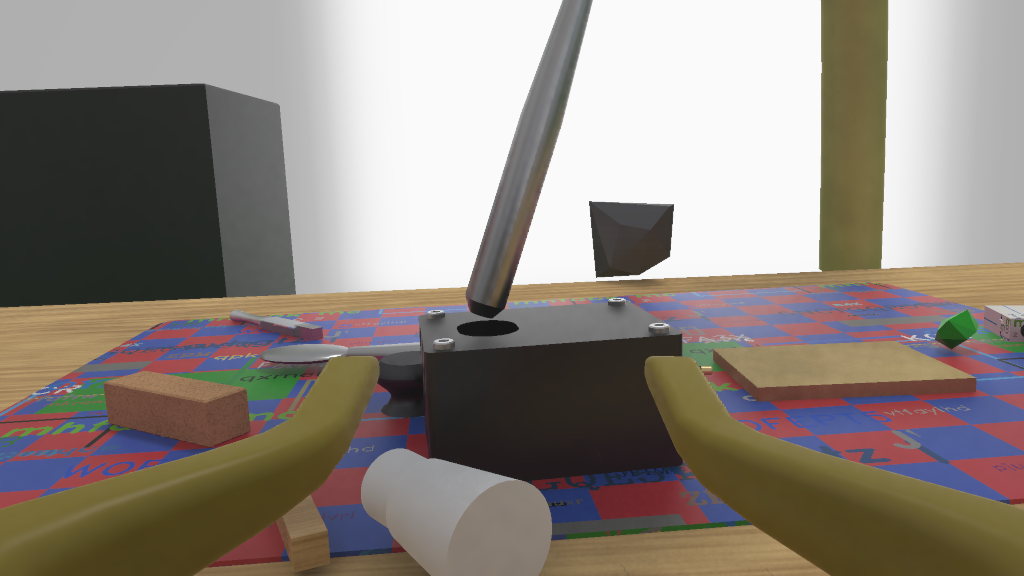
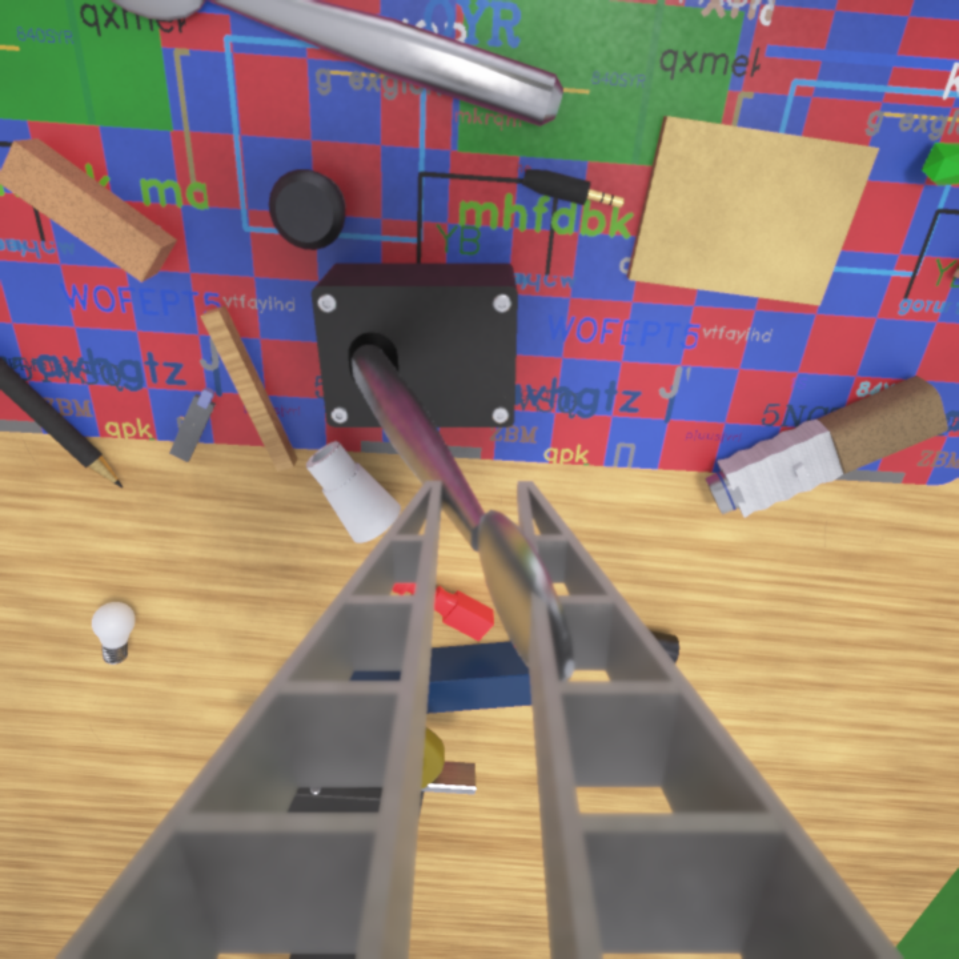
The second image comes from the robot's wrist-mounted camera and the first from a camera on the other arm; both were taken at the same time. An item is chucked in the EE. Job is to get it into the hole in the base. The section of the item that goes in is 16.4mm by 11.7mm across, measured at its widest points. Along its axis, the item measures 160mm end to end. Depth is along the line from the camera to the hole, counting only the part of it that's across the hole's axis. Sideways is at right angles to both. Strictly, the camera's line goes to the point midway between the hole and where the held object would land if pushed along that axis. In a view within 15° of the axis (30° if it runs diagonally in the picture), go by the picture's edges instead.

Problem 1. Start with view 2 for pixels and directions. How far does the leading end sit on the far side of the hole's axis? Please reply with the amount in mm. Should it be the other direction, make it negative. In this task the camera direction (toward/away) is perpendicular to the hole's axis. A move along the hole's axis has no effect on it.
0
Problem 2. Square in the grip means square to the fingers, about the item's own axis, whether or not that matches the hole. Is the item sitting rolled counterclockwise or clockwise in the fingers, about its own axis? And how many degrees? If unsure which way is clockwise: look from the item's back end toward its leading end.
2° counterclockwise
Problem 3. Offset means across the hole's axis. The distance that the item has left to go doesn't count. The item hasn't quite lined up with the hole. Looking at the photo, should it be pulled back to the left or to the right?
It should be pulled back to the right.
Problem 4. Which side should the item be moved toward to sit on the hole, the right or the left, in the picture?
right
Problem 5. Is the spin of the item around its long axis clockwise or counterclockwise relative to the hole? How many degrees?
2° counterclockwise
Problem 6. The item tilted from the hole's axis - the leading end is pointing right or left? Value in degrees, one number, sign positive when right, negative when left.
-18
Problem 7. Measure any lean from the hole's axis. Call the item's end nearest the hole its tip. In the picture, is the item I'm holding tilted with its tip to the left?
Yes
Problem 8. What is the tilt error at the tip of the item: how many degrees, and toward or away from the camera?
10° away from the camera
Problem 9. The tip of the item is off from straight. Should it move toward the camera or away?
toward
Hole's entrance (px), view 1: [487, 327]
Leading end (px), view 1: [480, 313]
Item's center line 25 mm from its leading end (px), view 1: [505, 233]
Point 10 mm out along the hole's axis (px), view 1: [485, 294]
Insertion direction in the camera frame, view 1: [0.04, 0.99, 0.16]
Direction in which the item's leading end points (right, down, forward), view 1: [-0.30, 0.95, 0.09]
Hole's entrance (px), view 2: [373, 362]
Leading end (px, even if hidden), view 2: [367, 363]
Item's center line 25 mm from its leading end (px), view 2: [382, 387]
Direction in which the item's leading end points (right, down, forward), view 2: [-0.34, -0.45, 0.83]
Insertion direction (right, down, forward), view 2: [0.00, -0.49, 0.87]
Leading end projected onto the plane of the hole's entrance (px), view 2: [368, 359]
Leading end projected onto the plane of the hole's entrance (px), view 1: [481, 327]
